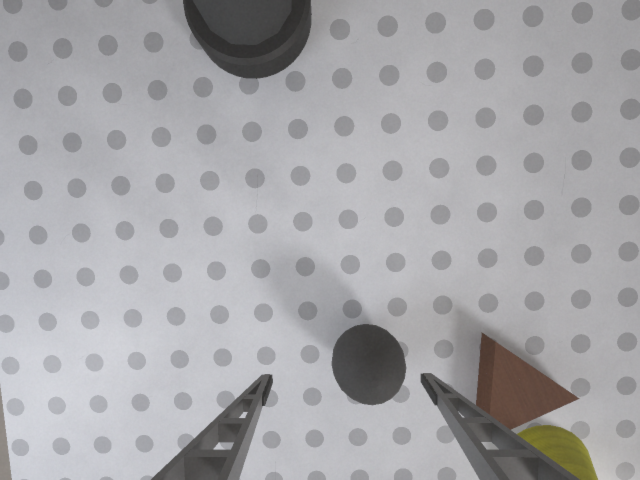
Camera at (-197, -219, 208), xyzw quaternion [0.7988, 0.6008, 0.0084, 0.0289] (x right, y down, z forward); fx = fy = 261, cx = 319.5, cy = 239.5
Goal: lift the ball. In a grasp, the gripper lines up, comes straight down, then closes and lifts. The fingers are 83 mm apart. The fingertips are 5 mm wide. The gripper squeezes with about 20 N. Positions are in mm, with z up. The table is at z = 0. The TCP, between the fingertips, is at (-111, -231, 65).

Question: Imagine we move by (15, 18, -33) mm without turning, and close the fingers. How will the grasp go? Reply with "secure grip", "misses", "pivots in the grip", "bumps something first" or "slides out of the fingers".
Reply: secure grip
